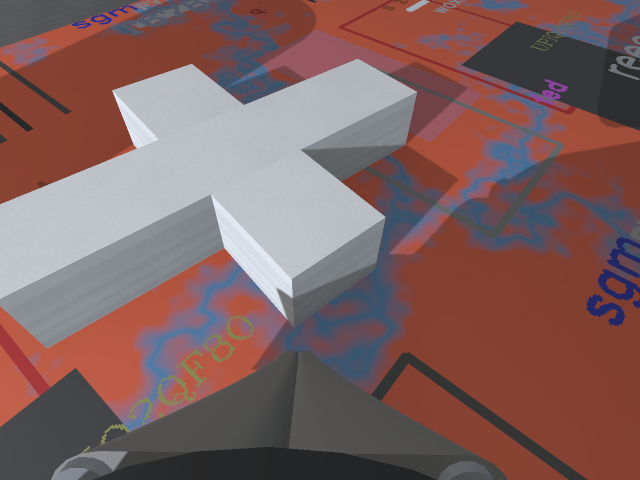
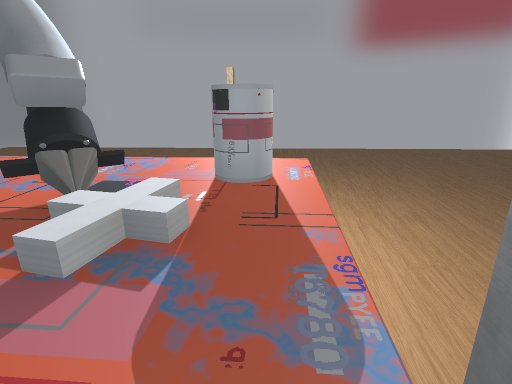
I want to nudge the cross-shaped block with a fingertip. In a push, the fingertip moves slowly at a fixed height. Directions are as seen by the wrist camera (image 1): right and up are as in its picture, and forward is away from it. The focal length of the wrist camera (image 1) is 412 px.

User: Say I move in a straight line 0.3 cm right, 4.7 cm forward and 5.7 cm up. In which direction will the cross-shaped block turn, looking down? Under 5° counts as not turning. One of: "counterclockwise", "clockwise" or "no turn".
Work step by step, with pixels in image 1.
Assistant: The push goes from (298, 381) to (314, 161).
In image 1, it goes mostly up.
The center of mass is at (234, 173).
The push's line passes right of the center of mass.
Pushing up, right of the center of mass, turns it counterclockwise.
Answer: counterclockwise
